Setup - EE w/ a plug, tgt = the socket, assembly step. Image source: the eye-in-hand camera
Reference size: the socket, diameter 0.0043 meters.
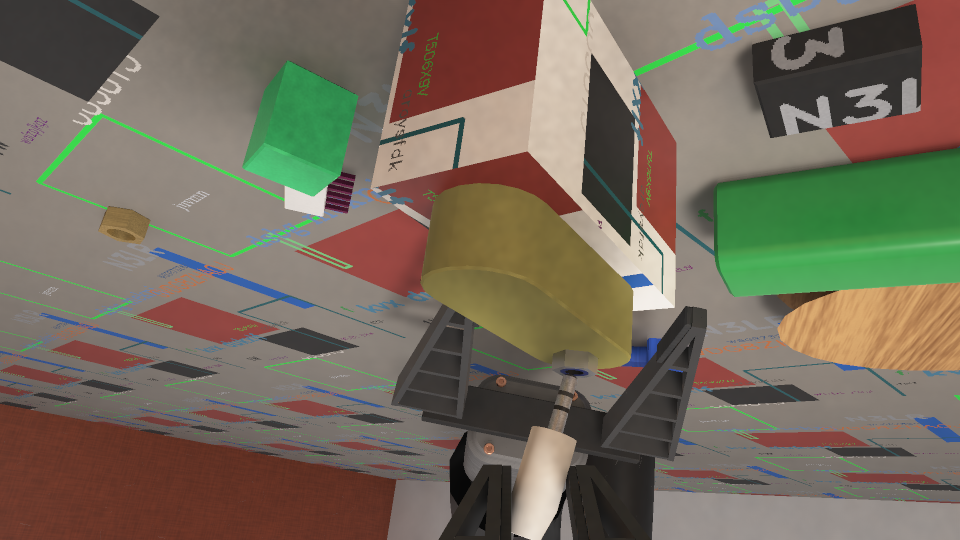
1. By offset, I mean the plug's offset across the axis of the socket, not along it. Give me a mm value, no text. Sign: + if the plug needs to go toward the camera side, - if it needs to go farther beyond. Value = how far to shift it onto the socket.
2.0

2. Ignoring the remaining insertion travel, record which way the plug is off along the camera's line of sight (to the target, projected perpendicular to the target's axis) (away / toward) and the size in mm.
Away, 2.0 mm

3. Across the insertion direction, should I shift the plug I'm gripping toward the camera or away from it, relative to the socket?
I should shift it toward the camera.

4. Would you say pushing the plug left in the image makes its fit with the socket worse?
Yes

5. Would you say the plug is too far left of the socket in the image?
Yes

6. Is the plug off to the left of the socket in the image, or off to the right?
It's off to the left.

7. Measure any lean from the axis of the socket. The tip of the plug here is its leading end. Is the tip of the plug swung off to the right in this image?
Yes.

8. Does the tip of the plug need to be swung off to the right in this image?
No.

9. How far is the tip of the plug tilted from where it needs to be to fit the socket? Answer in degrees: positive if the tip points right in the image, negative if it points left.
+12°
